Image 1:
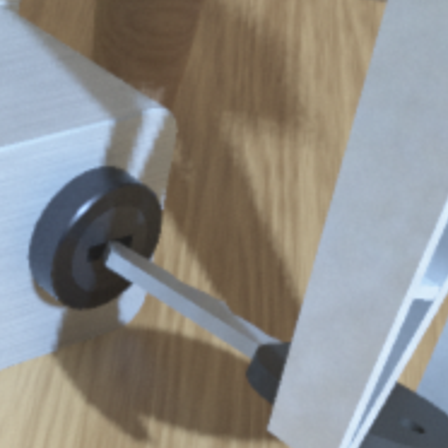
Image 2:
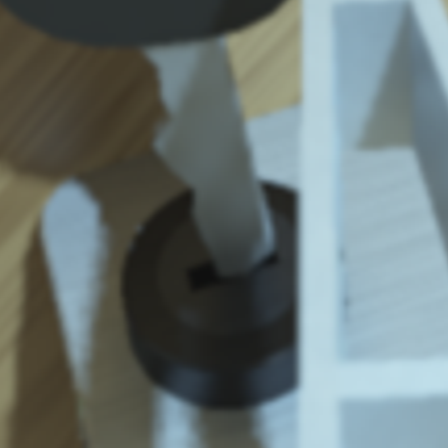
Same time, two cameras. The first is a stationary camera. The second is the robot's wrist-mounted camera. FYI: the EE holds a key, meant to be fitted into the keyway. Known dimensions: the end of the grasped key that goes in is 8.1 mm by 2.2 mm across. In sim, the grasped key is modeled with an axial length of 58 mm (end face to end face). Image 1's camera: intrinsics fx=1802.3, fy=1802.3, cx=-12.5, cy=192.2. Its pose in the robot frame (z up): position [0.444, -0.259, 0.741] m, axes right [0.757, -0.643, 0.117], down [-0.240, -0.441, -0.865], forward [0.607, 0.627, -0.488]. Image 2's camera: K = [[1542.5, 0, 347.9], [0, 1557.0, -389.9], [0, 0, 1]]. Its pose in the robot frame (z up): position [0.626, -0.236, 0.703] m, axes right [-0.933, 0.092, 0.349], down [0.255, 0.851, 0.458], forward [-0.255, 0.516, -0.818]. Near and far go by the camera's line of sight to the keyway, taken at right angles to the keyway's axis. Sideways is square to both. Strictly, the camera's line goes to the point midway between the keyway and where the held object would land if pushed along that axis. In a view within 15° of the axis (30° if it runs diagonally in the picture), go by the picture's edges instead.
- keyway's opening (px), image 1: [109, 248]
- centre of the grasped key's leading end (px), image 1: [110, 249]
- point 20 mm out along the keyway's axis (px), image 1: [202, 317]
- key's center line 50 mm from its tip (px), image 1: [387, 424]
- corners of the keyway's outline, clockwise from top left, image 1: [88, 247], [133, 233], [130, 249], [85, 263]
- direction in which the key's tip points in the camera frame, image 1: [-0.67, -0.43, 0.60]
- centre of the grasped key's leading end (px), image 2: [232, 264]
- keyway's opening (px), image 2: [232, 266]
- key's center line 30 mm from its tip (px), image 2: [173, 39]
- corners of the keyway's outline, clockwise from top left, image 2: [184, 269], [271, 240], [280, 263], [192, 293]
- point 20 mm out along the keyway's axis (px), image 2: [214, 115]
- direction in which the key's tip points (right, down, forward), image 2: [0.13, 0.84, 0.52]
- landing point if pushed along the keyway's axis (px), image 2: [233, 266]
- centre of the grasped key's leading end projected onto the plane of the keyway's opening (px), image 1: [109, 248]
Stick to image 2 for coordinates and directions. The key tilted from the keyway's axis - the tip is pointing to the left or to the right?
right
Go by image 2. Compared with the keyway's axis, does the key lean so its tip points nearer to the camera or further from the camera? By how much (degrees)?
further, 1 deg
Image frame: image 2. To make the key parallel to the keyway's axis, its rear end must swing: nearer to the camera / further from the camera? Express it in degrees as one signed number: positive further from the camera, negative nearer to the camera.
1
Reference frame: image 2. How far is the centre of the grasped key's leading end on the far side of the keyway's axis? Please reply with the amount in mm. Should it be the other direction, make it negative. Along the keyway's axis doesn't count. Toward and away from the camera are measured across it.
0.0
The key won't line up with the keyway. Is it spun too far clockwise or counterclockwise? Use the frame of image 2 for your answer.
It's spun 19° too far clockwise.
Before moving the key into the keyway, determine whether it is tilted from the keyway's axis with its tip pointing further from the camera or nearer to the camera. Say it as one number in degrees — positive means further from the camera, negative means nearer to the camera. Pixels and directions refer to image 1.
-4
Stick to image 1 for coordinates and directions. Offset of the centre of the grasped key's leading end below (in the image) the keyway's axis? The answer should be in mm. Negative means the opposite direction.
0.0
